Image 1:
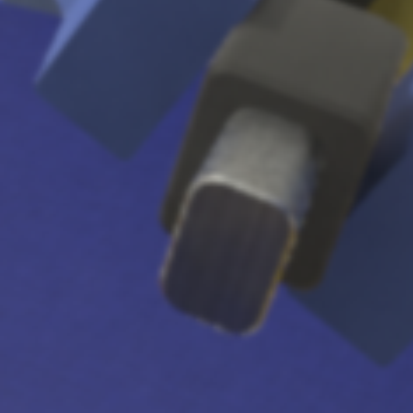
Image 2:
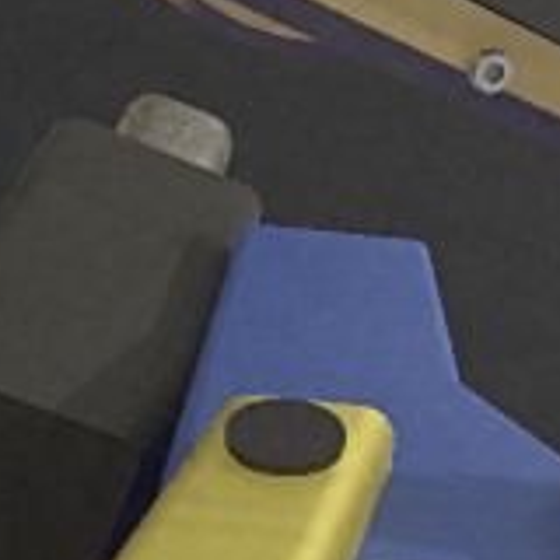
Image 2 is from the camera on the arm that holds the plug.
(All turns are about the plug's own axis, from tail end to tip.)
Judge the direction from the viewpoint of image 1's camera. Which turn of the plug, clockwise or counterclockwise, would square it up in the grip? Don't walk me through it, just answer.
clockwise
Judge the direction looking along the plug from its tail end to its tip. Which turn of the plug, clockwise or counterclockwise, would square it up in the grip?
counterclockwise
